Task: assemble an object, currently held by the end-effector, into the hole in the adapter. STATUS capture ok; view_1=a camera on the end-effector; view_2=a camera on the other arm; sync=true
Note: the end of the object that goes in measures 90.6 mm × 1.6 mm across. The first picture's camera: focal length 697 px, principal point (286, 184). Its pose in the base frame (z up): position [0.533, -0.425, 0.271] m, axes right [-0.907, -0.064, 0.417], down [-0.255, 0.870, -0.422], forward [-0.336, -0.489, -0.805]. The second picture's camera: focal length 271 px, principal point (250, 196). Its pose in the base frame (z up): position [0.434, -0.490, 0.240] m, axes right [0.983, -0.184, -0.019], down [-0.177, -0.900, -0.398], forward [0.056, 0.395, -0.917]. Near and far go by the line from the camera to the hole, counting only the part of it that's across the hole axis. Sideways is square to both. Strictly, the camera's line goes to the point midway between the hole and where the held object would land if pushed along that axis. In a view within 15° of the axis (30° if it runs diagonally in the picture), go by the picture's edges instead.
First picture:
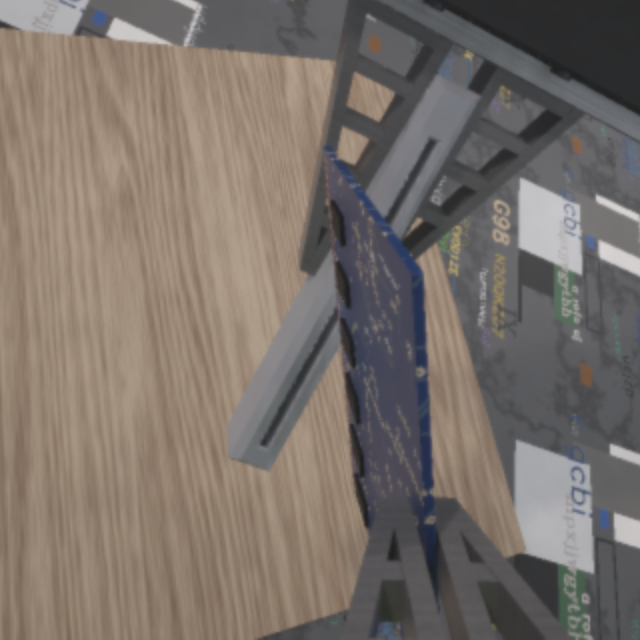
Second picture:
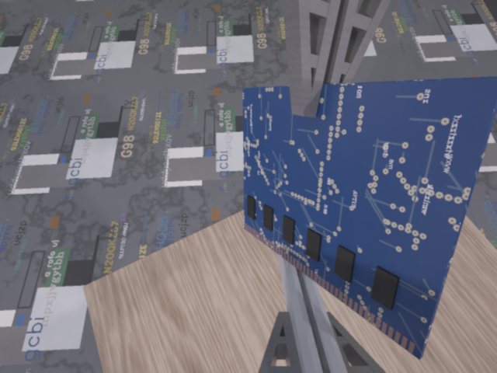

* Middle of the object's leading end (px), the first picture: (342, 326)
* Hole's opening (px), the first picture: (344, 302)
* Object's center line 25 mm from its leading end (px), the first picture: (364, 384)
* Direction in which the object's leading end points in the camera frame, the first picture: [-0.11, -0.29, 0.95]
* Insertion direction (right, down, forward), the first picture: [-0.11, -0.29, 0.95]
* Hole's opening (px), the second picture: (304, 291)
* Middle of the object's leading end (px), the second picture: (304, 272)
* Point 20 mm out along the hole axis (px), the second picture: (308, 247)
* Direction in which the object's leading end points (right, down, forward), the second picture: [0.00, 0.94, 0.35]
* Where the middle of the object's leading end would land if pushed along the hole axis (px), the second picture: (303, 285)
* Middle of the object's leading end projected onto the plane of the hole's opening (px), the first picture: (337, 315)
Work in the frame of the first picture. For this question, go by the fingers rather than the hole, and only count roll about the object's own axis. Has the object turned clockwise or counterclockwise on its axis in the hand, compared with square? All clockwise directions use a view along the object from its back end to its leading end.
Counterclockwise
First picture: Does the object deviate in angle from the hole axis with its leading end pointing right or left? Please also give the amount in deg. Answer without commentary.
0°
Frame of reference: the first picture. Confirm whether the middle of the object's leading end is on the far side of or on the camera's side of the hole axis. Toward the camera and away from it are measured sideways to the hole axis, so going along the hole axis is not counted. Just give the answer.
Far side
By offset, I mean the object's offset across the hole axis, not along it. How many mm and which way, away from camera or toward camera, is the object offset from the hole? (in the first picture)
2.5 mm away from the camera.
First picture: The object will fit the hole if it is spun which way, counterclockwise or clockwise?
clockwise
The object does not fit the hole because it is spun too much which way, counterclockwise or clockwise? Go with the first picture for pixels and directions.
counterclockwise
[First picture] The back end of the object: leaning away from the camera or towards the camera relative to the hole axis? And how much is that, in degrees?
0°
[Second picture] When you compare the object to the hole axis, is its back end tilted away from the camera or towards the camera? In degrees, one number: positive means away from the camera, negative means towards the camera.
0
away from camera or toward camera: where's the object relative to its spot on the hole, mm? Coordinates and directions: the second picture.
away from camera, 3.6 mm
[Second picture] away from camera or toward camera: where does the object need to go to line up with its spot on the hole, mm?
toward camera, 3.6 mm
